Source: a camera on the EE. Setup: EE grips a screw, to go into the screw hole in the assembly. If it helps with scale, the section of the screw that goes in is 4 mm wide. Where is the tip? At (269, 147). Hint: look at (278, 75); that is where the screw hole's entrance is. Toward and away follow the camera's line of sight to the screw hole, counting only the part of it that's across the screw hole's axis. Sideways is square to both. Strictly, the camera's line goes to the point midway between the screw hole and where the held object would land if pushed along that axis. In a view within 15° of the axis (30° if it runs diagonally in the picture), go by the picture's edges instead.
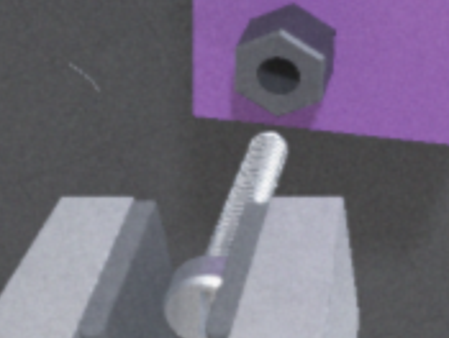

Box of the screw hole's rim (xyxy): [256, 56, 300, 94]
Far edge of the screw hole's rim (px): (271, 92)
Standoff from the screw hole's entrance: 8 mm
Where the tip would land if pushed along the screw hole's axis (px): (285, 109)
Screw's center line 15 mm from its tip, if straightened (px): (234, 232)
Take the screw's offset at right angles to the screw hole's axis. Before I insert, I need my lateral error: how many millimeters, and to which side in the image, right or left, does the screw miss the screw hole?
2 mm, right
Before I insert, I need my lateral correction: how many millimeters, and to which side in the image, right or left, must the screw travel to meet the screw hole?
2 mm, left
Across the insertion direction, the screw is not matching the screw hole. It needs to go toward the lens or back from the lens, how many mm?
Toward the lens, 4 mm.
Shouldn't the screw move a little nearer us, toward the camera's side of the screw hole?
Yes
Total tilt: 1°
